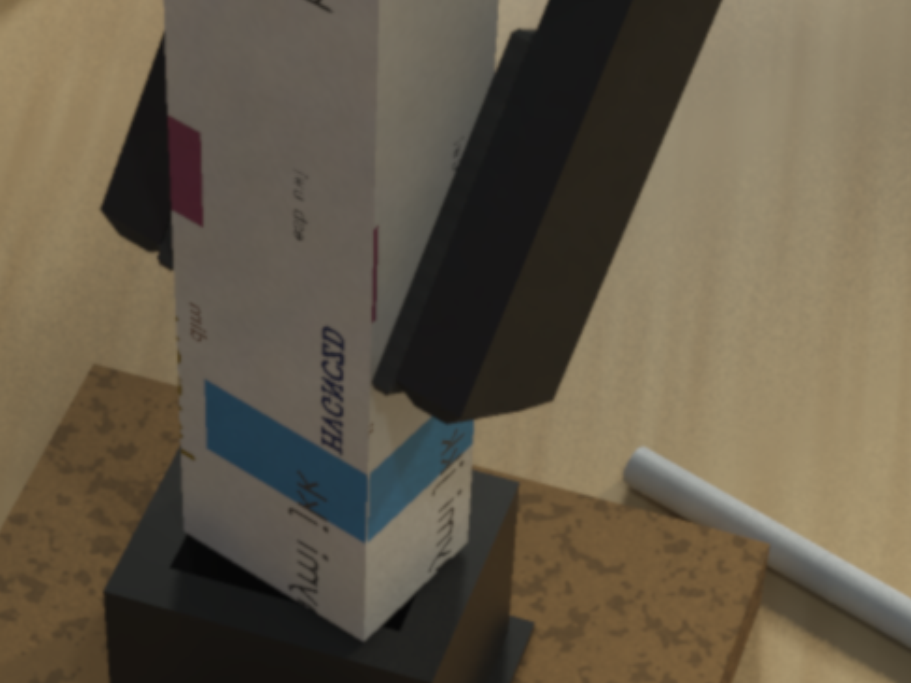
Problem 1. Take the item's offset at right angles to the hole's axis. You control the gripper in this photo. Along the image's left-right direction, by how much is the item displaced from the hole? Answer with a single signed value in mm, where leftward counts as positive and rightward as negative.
-1 mm

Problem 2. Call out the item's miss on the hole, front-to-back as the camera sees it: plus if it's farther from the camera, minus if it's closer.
-1 mm

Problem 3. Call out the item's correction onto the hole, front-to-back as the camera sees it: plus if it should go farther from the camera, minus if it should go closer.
+1 mm

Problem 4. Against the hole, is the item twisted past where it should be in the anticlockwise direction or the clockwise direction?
clockwise

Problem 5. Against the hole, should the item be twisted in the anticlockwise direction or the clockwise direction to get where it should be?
anticlockwise
